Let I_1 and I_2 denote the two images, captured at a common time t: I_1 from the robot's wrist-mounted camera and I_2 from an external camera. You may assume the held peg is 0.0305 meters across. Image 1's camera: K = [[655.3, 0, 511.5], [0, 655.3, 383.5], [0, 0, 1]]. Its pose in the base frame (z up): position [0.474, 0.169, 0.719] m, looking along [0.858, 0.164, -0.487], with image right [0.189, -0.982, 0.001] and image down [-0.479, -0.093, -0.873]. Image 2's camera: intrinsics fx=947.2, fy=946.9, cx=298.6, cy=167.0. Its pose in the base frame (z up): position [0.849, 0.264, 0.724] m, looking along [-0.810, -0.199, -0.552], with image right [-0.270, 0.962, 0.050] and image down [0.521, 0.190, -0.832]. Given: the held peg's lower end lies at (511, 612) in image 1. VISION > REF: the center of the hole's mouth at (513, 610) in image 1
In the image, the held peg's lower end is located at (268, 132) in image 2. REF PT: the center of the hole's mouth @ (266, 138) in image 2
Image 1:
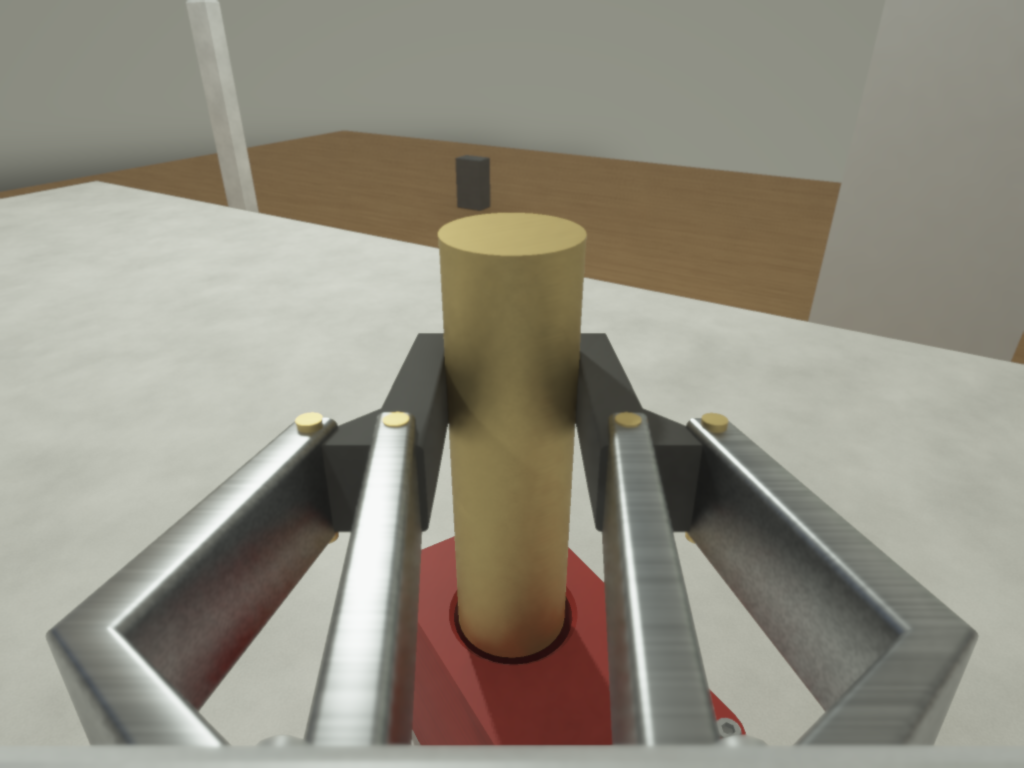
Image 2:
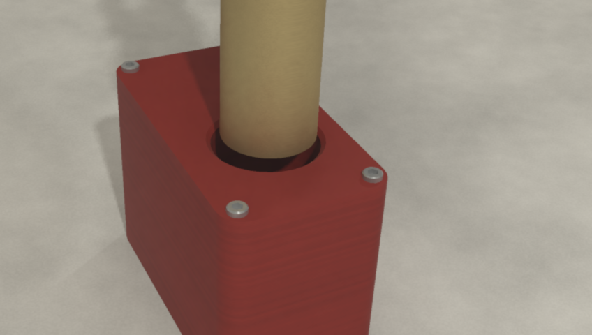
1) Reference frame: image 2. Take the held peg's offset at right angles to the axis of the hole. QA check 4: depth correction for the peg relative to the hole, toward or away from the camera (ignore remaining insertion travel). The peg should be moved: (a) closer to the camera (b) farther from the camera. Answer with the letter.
a

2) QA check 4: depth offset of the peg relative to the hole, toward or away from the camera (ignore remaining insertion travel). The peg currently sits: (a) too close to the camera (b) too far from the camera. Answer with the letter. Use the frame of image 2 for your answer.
b

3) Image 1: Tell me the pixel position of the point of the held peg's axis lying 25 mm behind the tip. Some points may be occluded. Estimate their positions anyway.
(511, 547)

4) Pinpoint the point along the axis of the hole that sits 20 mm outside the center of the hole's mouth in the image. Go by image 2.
(268, 82)

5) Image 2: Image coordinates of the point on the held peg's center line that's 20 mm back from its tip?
(270, 75)

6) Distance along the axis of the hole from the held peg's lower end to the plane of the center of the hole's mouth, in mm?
1 mm

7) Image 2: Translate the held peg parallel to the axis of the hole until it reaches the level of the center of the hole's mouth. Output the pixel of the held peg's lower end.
(268, 135)

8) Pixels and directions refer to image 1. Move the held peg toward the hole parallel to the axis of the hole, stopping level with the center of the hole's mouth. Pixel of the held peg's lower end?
(511, 615)

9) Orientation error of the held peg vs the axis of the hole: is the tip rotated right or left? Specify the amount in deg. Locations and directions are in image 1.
0.1° left

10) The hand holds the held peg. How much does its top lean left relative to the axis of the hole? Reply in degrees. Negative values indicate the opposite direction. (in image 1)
-0.1
